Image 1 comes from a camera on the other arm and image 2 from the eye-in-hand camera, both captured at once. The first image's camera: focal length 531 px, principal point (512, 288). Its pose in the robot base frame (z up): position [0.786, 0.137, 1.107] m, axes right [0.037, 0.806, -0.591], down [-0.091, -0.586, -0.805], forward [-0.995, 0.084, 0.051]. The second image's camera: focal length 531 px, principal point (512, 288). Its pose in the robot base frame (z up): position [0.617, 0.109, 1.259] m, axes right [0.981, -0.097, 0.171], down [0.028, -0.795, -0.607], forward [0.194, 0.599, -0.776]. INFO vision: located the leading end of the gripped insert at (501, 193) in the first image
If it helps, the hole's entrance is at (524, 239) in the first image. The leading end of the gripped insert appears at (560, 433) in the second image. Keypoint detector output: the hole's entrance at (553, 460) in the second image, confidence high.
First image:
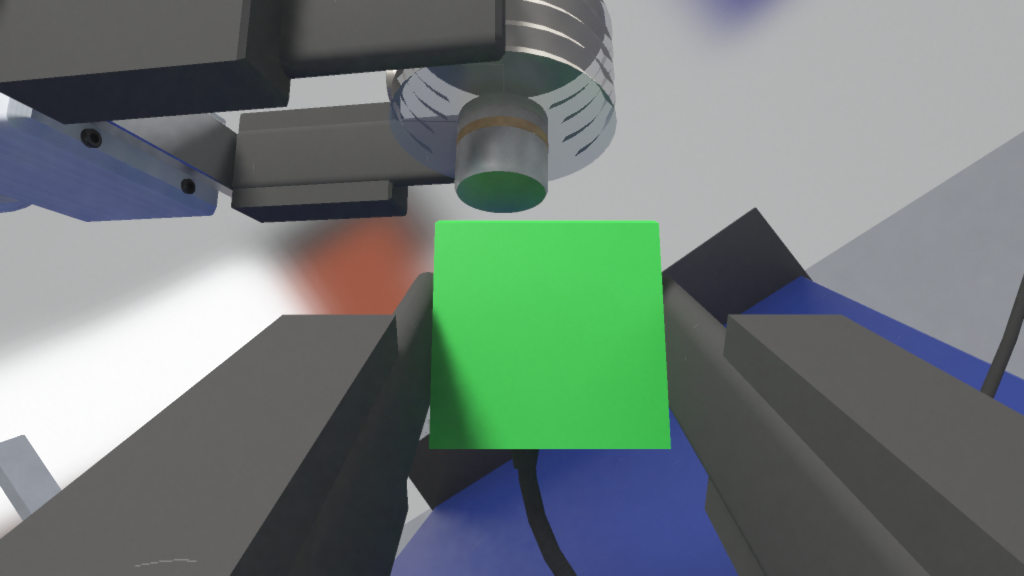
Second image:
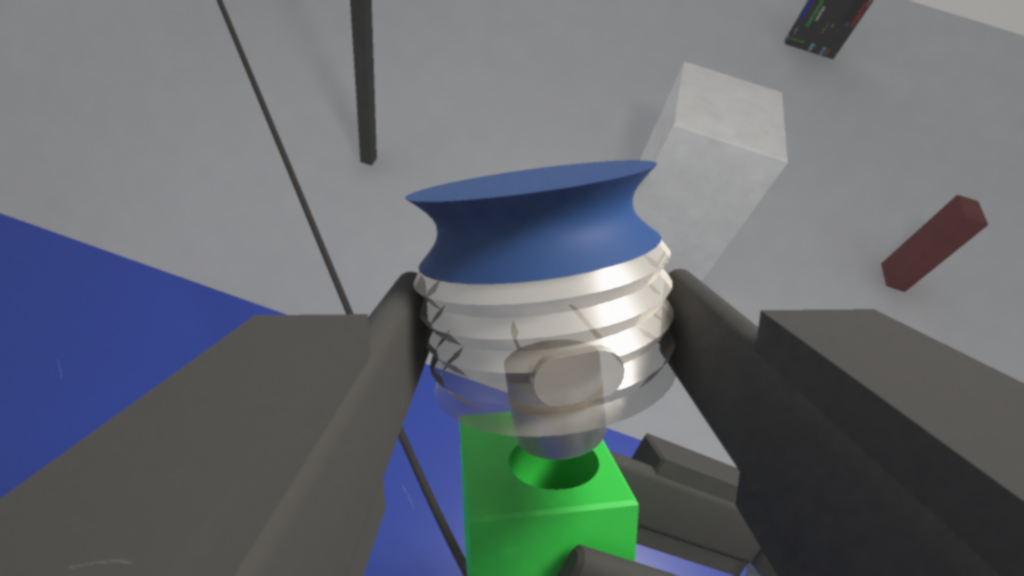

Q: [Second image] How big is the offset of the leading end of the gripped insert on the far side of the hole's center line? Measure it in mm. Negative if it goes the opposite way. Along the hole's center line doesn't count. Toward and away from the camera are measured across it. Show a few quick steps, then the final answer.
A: The second image: tip at (560, 433), hole at (553, 460)
The first image: tip at (501, 193), hole at (524, 239)
Let g be the gap along the axis, d the offset away from the second image's camera, and s the offset to the right in the second image
s ≈ 1.7 mm
In the second image it looks 6.6 mm out along the axis: 0.82 g + 0.57 d = 6.6
In the first image it looks -5.6 mm across the axis (right is positive): 0.98 d - 0.21 s = -5.6
Solving: g = 11.8 mm, d = -5.4 mm
So: -5.4

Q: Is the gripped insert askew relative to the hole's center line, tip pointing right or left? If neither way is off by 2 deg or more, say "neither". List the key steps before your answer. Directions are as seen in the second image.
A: Tip at (560, 433)
50 mm back along its center line: (536, 241)
If it were straight, that would be at (564, 239)
The difference has a component of 27.2 px left
At about 4.41 px/mm, that's 27.2 / 4.41 = 6.2 mm
Its tail end leans asin(6.2 / 50) = 7° that way, so its tip points right
So: Right

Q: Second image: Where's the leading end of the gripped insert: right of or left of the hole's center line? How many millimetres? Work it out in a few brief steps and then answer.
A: Tip at (560, 433), hole at (553, 460)
Gap along the axis ≈ 11.7 mm
Pushed straight in, it lands at (559, 473)
Its miss has a component of 6.6 px right
Scale that way ≈ 3.79 px/mm
Offset = 6.6 / 3.79 = 1.7 mm
So: 1.7 mm right

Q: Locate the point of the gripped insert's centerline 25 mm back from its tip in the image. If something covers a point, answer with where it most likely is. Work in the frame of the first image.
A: (503, 108)

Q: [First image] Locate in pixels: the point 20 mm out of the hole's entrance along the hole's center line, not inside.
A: (523, 163)

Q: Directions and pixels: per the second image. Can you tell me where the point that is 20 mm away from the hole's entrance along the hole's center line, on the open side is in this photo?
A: (554, 393)

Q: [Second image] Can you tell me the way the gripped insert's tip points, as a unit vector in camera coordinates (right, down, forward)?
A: [0.13, 0.95, 0.28]

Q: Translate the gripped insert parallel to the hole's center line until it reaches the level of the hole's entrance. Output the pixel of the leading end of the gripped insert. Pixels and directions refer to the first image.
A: (501, 239)
